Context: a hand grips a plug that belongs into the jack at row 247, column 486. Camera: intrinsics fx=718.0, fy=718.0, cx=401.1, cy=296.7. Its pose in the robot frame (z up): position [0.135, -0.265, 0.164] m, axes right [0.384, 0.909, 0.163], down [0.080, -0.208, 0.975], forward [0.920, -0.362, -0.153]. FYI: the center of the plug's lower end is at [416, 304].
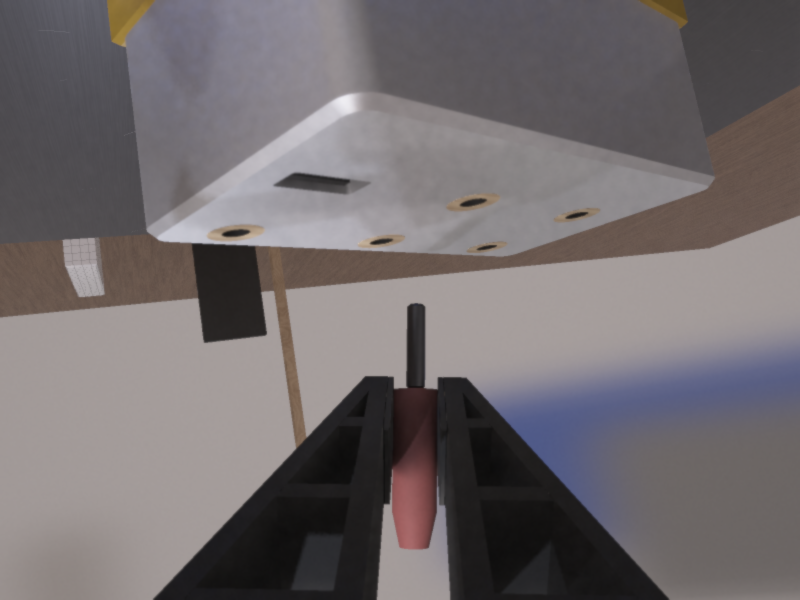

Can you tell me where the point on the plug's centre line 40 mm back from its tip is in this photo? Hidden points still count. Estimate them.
[414, 498]
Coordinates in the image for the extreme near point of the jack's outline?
[487, 245]
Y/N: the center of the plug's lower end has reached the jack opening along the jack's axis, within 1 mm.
No
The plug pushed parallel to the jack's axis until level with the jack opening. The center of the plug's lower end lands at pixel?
[409, 265]
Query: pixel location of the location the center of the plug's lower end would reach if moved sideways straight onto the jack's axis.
[494, 287]
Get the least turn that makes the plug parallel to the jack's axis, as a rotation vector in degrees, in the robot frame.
[-9, 6, 0]
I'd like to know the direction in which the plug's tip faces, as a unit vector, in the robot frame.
[0.10, 0.15, -0.98]
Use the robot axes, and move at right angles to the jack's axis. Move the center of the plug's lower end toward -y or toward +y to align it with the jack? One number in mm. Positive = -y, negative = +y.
-17
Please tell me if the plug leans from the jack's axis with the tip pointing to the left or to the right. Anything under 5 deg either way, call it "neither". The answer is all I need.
Right
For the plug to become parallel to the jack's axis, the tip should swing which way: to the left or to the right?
Left
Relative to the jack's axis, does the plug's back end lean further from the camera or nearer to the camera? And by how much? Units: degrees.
Nearer, 2.9 deg
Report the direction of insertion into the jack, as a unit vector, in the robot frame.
[0.00, 0.00, -1.00]
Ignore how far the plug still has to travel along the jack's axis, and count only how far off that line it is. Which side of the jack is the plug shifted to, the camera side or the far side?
The far side, 4 mm.
